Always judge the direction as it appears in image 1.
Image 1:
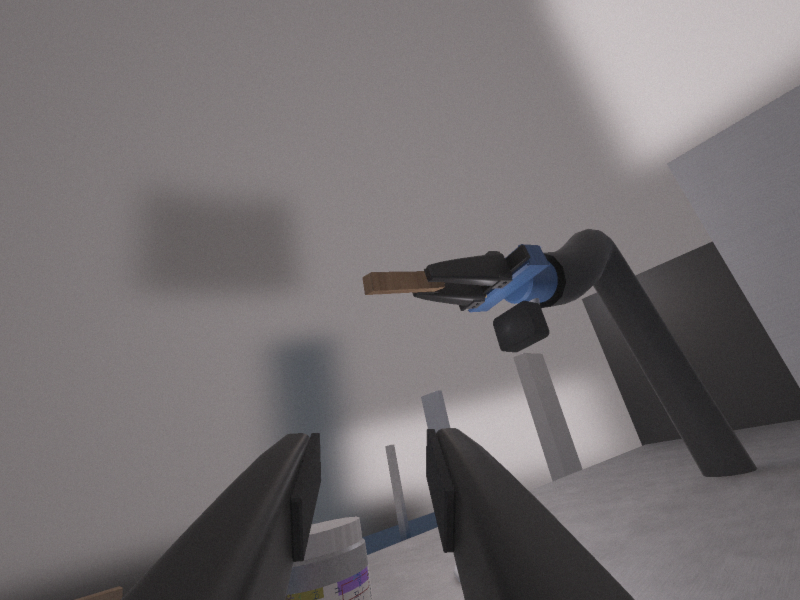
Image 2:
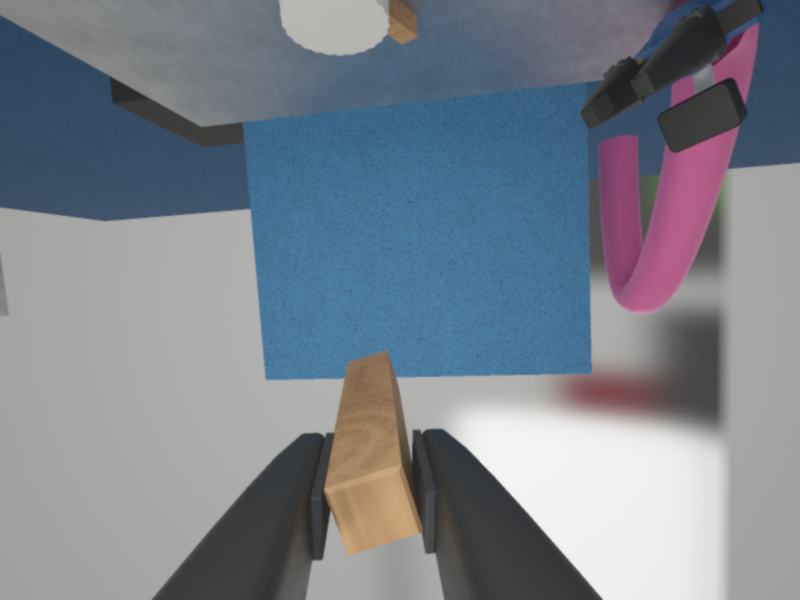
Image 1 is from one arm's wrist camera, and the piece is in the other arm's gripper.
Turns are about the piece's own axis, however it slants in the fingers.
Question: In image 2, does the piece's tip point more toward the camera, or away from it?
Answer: Away
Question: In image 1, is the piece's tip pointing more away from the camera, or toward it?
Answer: Toward
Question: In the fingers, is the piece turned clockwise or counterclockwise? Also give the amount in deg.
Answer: Clockwise, 17°
